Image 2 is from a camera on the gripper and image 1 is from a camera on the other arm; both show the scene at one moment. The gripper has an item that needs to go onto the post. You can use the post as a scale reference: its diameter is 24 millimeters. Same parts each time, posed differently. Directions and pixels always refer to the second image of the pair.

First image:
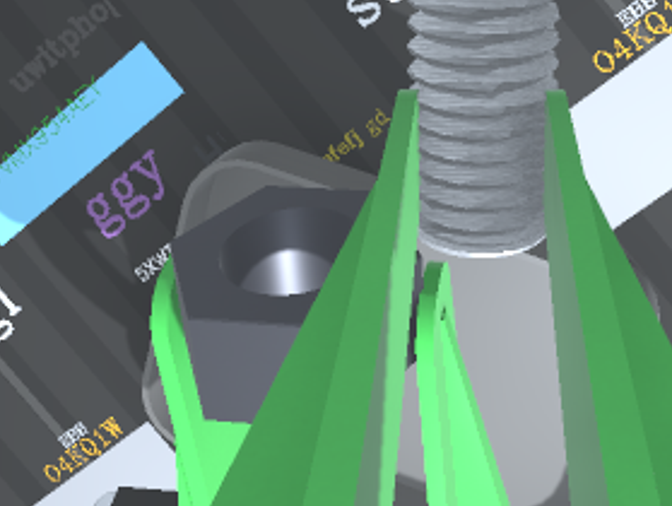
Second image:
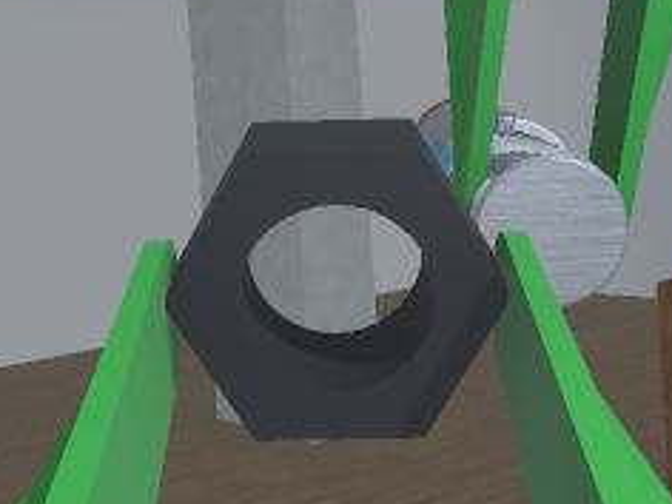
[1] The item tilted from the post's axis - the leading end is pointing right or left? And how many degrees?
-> Left, 1.0 degrees

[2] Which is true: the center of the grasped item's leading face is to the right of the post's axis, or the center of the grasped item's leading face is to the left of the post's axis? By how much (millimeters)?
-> Left, 32 mm

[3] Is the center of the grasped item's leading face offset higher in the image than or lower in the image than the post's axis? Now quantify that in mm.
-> Lower, 2 mm
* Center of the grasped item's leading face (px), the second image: (335, 251)
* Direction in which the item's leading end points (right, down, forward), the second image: [0.02, -0.24, 0.97]

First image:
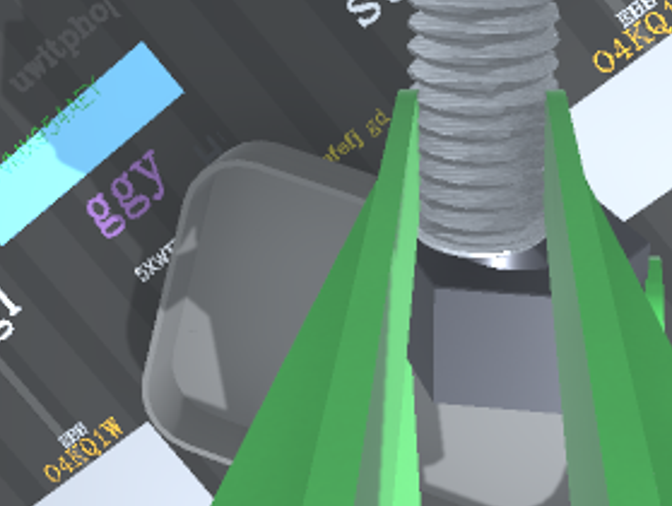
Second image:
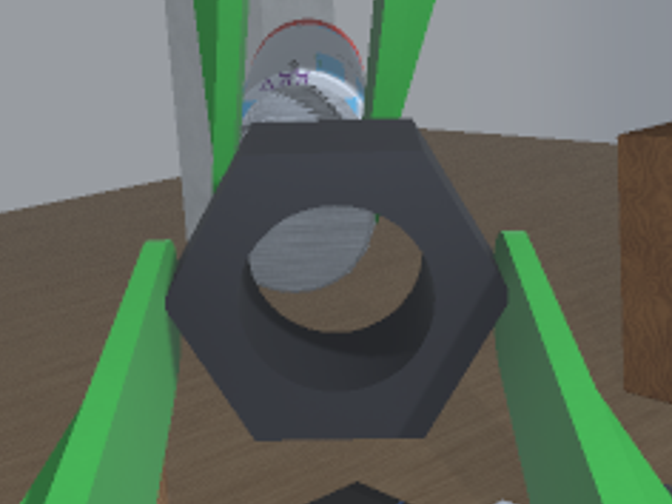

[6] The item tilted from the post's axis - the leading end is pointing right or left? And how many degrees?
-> Right, 0.2 degrees

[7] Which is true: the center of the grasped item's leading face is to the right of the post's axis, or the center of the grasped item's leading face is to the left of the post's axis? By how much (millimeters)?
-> Right, 6 mm

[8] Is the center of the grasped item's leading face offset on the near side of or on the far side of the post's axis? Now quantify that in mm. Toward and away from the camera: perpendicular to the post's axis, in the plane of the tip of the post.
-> Far side, 4 mm
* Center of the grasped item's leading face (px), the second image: (335, 250)
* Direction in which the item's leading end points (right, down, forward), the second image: [0.02, -0.25, 0.97]

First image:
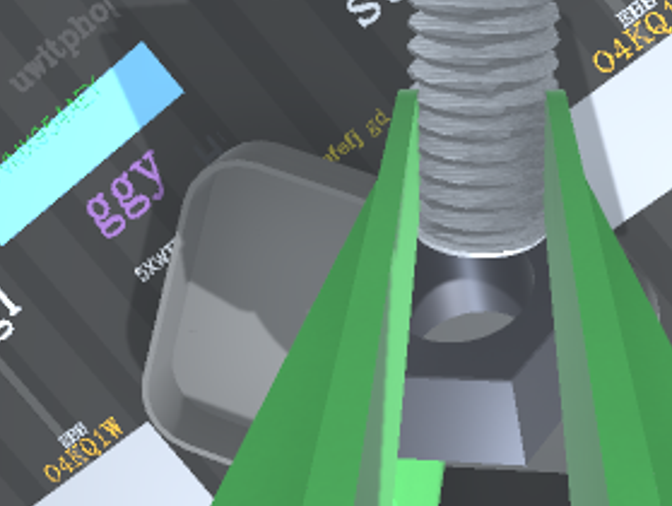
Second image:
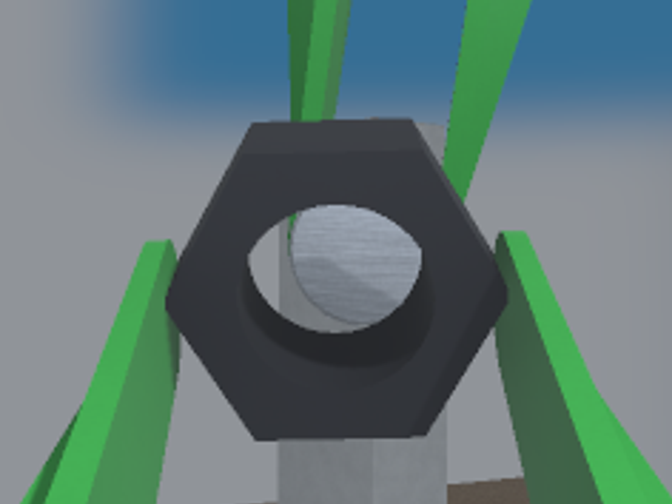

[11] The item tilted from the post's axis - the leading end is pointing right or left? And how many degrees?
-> Left, 5.7 degrees

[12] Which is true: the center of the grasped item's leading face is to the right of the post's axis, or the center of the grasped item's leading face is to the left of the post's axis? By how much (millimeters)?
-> Left, 3 mm

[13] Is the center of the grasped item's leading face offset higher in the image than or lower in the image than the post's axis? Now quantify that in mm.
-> 0 mm
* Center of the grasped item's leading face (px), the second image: (335, 251)
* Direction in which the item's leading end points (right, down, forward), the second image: [0.02, -0.24, 0.97]
